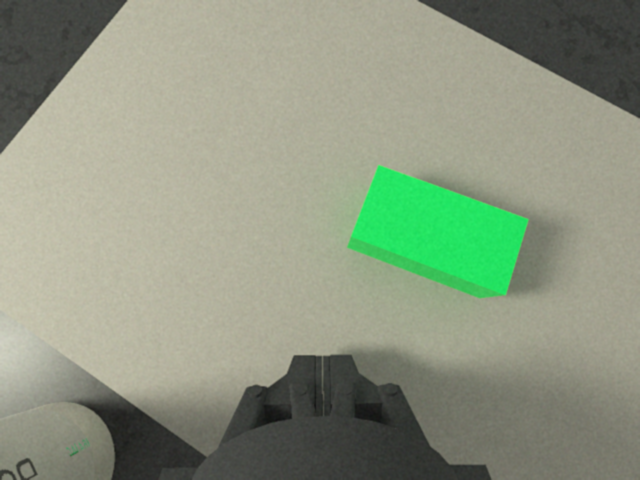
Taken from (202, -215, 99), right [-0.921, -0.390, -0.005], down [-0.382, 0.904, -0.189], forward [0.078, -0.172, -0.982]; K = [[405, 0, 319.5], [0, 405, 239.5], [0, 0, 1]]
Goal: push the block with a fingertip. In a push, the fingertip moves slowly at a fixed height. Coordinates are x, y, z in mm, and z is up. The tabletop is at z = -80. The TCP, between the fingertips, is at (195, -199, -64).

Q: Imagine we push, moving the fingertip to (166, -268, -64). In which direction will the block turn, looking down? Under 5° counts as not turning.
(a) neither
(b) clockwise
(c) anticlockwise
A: c
